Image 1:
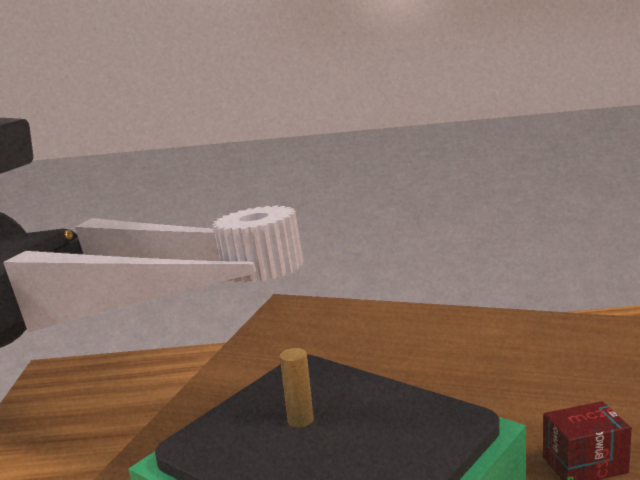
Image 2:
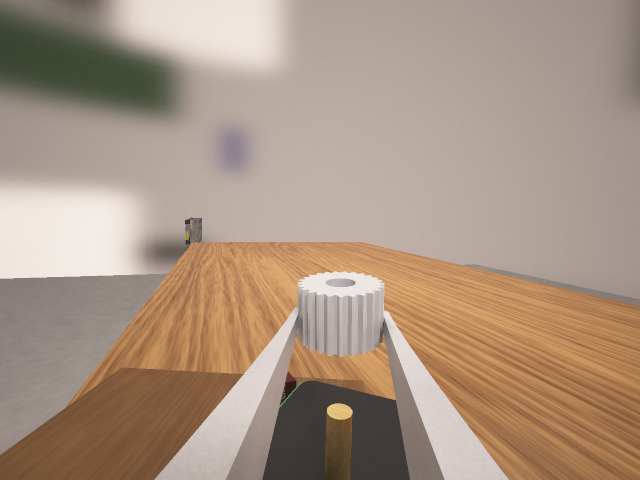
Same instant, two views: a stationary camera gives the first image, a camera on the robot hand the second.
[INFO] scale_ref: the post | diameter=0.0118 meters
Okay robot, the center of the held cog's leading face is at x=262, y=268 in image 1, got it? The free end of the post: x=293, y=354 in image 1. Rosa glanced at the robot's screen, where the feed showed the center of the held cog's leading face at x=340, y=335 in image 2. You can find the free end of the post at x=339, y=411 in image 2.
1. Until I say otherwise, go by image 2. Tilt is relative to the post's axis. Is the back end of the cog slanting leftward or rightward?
It slants leftward.

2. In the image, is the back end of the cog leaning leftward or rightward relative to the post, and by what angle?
Leftward, 2°

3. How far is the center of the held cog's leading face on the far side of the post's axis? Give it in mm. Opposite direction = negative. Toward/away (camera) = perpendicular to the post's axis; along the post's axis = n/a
-10

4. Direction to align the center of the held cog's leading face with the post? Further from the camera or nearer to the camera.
Further

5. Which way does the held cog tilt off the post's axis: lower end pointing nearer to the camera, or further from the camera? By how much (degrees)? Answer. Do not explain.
4° further

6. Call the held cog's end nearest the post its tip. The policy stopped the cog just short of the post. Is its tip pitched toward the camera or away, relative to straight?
Its tip is pitched away from the camera.

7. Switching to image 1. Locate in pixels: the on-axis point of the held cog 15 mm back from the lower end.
x=256, y=234

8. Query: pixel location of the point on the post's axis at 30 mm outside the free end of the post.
x=286, y=291

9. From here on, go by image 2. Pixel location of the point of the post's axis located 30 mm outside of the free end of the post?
x=341, y=348

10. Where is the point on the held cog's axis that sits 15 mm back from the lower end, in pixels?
x=340, y=300

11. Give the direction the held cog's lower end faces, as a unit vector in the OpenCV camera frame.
[0.01, 0.99, 0.16]

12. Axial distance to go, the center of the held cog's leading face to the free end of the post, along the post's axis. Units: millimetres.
40 mm

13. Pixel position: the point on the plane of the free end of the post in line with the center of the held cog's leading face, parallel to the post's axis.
x=337, y=425

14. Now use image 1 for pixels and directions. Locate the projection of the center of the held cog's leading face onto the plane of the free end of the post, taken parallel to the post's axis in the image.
x=273, y=351
